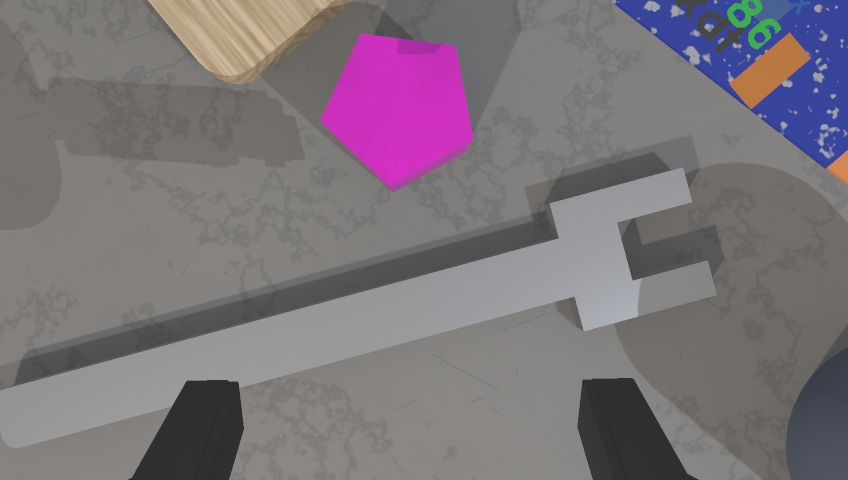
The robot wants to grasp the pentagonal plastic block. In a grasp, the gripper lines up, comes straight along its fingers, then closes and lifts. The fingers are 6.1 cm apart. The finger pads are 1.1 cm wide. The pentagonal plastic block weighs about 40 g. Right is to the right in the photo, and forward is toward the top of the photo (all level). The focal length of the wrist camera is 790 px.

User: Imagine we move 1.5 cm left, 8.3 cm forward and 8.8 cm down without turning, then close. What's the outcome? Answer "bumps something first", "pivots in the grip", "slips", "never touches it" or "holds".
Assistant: holds

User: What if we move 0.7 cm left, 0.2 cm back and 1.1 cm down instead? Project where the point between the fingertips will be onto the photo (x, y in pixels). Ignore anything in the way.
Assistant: (375, 401)

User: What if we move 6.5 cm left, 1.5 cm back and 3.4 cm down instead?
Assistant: (119, 438)

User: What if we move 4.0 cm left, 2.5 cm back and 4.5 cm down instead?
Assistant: (242, 469)
